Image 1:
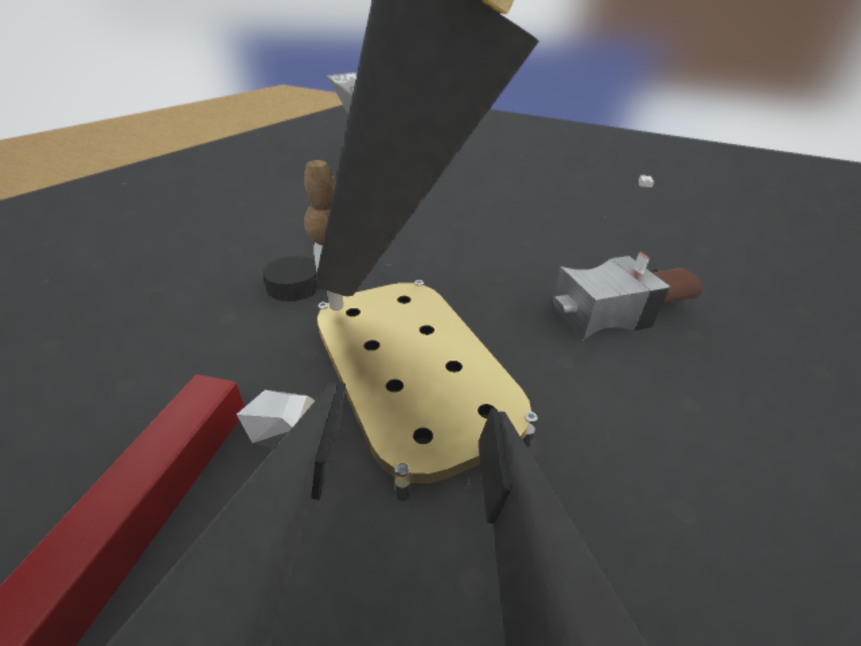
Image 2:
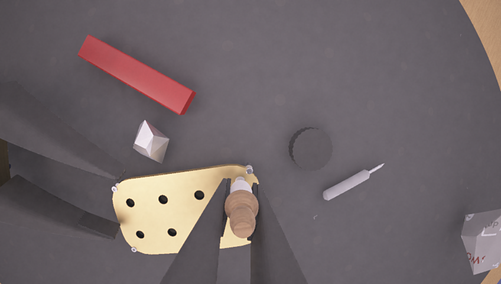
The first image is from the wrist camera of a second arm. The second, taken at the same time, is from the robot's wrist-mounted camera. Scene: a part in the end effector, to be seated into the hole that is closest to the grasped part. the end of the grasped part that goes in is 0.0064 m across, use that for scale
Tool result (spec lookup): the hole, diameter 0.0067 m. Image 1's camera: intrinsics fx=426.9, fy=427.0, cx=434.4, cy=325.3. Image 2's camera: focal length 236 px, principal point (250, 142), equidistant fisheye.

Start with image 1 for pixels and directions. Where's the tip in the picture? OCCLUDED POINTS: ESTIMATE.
(336, 306)
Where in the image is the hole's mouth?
(353, 312)
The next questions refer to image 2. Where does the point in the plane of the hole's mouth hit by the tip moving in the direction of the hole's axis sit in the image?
(239, 179)
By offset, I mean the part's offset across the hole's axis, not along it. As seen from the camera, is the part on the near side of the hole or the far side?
near
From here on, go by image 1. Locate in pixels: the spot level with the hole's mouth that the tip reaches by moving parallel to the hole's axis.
(337, 312)
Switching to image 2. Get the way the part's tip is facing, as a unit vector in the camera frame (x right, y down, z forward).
[-0.06, -0.13, 0.99]
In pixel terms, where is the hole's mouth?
(237, 189)
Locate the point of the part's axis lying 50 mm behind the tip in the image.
(242, 214)
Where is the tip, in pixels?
(240, 181)
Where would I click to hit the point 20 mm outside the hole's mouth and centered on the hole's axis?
(238, 201)
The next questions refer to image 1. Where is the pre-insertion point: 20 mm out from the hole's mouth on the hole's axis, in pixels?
(349, 275)
